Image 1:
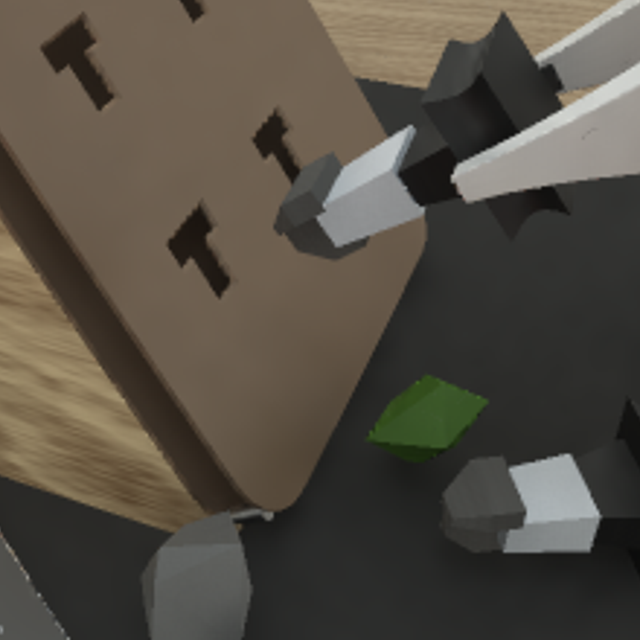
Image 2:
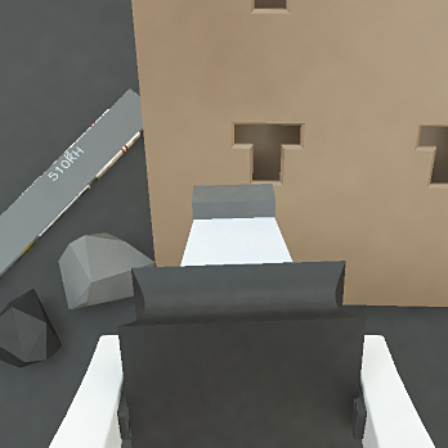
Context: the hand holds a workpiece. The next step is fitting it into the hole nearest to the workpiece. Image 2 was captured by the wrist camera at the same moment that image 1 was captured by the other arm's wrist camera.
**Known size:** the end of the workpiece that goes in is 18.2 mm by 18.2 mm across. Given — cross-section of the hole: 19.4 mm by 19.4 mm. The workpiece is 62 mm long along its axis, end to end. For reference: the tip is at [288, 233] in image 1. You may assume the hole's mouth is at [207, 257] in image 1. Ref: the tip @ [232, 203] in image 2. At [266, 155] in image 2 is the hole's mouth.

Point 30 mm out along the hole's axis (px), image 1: [310, 219]
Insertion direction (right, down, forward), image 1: [-0.76, 0.29, 0.59]
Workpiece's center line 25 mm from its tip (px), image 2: [235, 262]
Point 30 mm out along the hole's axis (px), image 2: [268, 213]
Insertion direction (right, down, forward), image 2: [0.03, -0.46, 0.89]
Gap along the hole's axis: 28.9 mm
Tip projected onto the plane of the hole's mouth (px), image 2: [237, 148]
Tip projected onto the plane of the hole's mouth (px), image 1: [188, 269]
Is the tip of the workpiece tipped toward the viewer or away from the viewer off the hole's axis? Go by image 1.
Toward
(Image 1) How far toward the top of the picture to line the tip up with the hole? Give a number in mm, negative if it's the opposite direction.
1.2
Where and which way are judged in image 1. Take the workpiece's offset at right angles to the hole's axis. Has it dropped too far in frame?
Yes
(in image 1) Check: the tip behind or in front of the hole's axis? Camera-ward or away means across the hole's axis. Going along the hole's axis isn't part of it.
In front
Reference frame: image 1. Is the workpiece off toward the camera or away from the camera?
toward the camera
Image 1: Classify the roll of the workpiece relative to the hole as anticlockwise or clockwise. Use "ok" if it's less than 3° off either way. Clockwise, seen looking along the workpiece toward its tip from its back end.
ok
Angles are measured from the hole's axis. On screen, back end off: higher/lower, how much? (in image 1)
Higher, 5.8°
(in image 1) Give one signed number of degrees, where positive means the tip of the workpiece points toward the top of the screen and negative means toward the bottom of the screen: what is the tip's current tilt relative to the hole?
-5.8
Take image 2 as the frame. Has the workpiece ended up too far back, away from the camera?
No
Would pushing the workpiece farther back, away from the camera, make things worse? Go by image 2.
No
